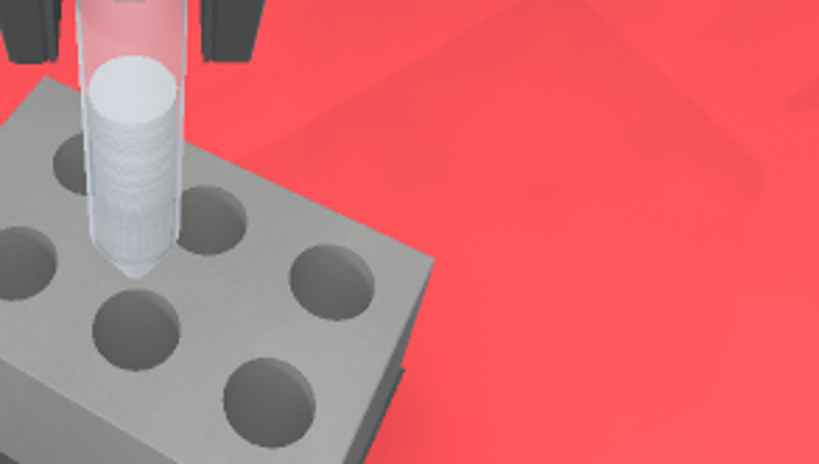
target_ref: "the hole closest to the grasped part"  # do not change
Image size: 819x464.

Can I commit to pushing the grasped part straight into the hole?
Yes. It's lined up and straight, so push it straight in.

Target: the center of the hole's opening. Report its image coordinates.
[136, 328]

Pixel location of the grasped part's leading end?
[135, 269]

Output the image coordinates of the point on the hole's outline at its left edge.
[92, 330]

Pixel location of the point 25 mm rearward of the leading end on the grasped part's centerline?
[134, 175]

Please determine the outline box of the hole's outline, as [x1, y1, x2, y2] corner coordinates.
[92, 289, 180, 370]

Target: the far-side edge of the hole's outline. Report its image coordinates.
[135, 289]

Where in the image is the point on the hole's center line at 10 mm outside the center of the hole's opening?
[135, 298]

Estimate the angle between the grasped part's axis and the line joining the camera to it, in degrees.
30.8

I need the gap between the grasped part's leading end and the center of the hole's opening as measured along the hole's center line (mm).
19.4

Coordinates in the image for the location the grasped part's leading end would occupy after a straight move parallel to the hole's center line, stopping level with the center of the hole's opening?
[136, 330]

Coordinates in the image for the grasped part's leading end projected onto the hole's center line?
[135, 267]

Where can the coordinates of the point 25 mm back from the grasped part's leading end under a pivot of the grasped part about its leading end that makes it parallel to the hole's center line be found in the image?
[133, 174]
